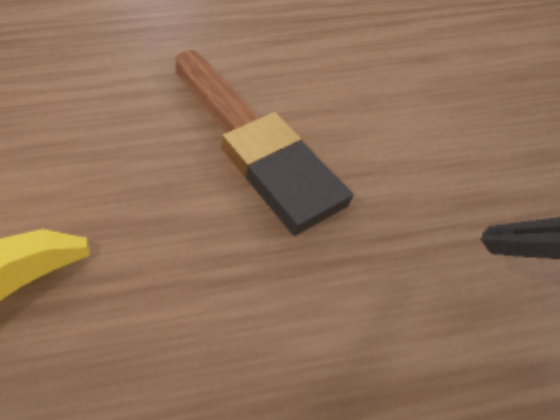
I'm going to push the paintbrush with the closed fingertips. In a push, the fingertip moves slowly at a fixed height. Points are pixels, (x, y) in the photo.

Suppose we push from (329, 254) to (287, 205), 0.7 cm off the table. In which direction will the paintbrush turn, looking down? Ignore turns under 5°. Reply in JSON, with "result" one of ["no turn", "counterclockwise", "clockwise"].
{"result": "no turn"}
